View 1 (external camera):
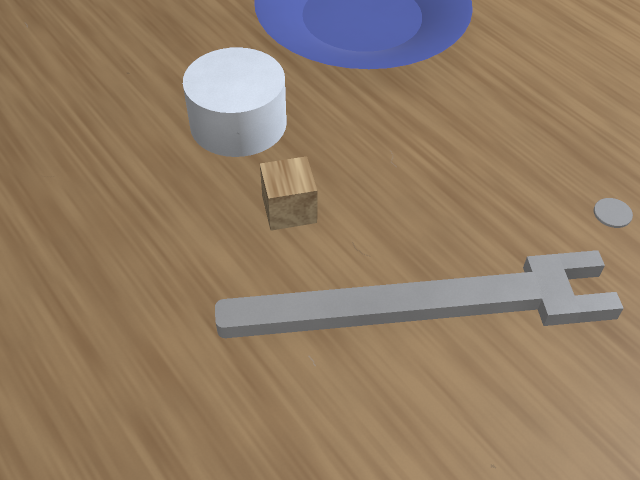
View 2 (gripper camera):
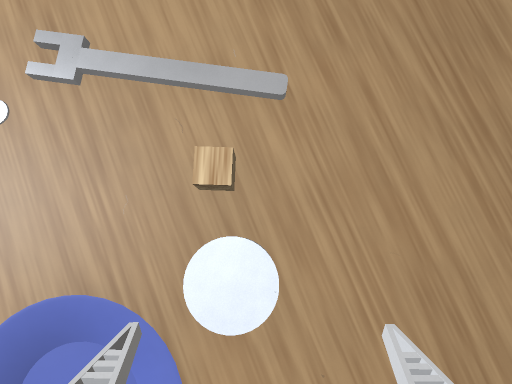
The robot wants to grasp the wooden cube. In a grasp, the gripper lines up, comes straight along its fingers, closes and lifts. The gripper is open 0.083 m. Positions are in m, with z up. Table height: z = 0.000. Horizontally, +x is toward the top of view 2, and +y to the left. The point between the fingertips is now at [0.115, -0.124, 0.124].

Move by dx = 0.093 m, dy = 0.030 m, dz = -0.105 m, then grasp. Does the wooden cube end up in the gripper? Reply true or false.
true

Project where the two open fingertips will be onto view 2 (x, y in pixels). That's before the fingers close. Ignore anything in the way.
[158, 148] and [277, 148]

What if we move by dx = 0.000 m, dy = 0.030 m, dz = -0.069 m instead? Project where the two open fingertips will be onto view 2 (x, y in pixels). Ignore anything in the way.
[131, 295] and [282, 296]

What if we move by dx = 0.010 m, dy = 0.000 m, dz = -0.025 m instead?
[162, 288] and [360, 289]

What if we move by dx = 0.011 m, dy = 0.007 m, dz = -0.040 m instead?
[158, 280] and [336, 281]

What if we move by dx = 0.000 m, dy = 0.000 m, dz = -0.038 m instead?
[170, 306] and [353, 307]

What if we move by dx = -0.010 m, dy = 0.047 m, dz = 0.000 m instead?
[0, 358] and [243, 360]

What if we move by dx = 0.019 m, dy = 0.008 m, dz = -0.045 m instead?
[158, 263] and [329, 263]

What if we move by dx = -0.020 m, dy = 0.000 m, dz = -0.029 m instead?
[162, 359] and [360, 361]
